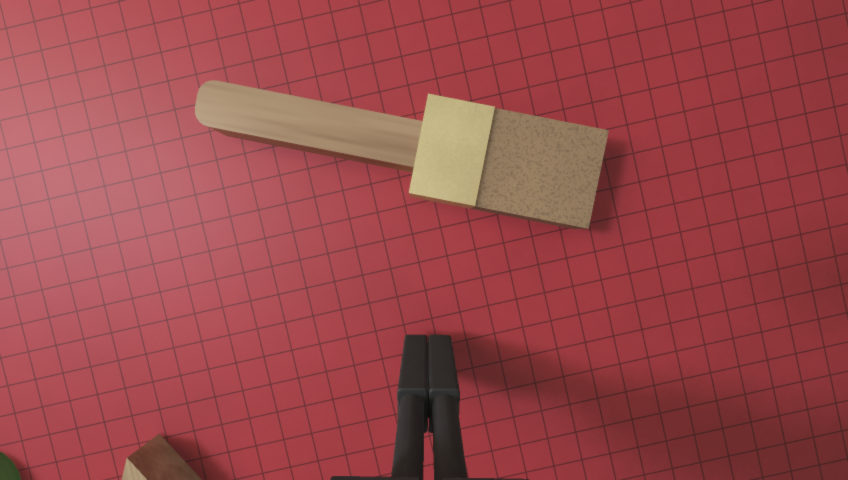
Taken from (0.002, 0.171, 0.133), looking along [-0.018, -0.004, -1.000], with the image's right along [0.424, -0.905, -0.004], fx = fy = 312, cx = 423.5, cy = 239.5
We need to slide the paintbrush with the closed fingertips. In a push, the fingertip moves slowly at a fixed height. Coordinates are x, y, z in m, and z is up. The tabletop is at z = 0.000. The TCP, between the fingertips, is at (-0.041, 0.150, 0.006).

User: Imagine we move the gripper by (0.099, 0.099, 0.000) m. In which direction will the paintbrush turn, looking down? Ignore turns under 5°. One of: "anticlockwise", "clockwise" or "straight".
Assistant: clockwise

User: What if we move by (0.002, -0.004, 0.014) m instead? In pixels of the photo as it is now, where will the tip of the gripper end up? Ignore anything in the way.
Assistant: (440, 365)
